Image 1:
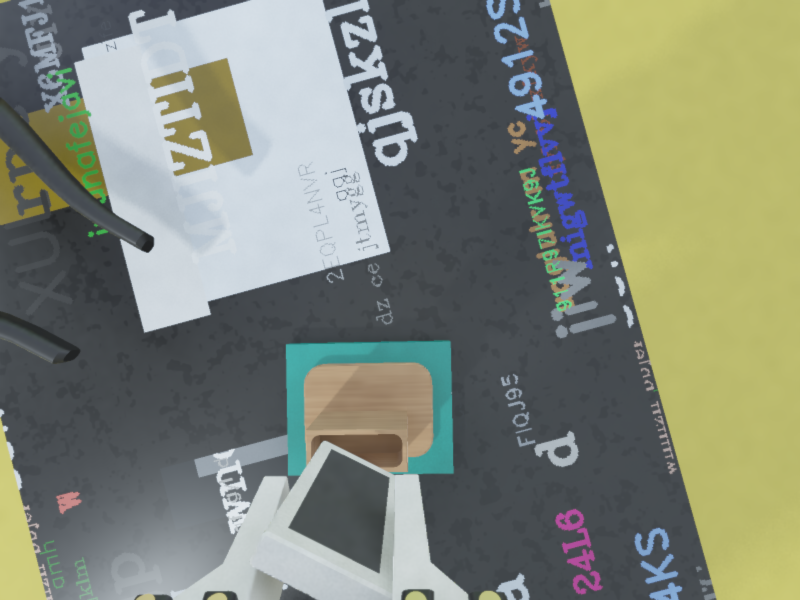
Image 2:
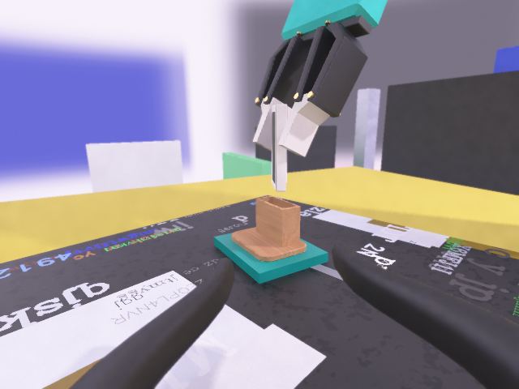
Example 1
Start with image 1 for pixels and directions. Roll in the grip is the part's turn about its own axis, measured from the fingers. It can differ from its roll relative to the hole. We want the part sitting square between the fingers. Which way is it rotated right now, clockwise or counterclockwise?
Right now it's rotated clockwise, by 27.2°.

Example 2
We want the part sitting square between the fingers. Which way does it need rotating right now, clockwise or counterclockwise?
It needs rotating counterclockwise, by 27.2°.

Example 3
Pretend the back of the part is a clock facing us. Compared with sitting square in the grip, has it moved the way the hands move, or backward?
It has moved the way the hands move, 27.2°.

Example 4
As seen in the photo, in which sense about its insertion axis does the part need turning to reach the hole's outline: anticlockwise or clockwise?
anticlockwise

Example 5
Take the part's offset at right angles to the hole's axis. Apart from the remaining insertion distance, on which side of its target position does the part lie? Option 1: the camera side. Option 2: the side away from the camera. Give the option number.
2

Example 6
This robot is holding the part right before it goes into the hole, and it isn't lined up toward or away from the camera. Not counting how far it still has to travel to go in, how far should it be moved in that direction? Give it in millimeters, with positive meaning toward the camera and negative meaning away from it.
+2 mm

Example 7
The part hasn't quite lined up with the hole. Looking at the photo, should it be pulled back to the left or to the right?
It should be pulled back to the left.
